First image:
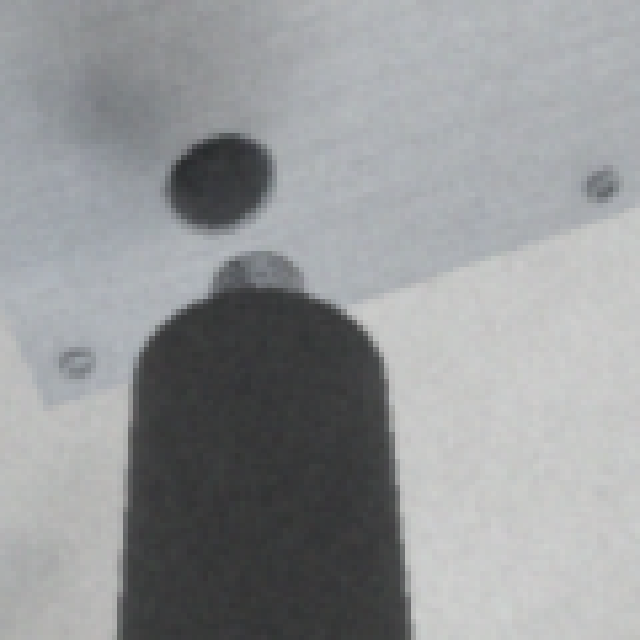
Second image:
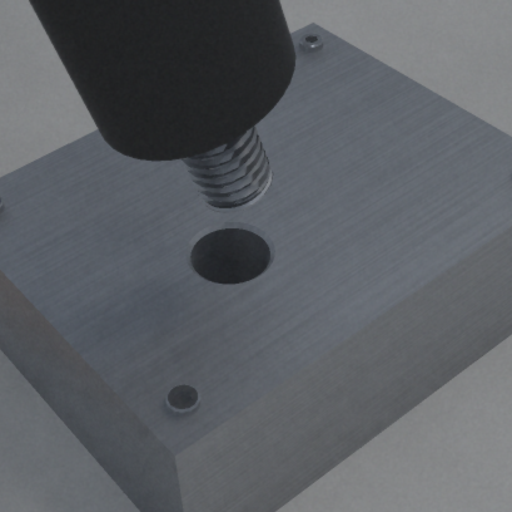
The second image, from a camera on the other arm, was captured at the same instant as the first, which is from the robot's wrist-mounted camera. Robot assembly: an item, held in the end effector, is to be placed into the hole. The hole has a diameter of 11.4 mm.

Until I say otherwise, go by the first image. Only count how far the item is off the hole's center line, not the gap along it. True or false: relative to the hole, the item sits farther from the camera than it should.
True

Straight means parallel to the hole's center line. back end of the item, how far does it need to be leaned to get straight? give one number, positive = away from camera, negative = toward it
+9°

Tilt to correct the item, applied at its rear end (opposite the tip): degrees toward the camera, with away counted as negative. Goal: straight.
-9°

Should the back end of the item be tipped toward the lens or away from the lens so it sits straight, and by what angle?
Away from the lens, 9°

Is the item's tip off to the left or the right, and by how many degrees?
The right, 14°
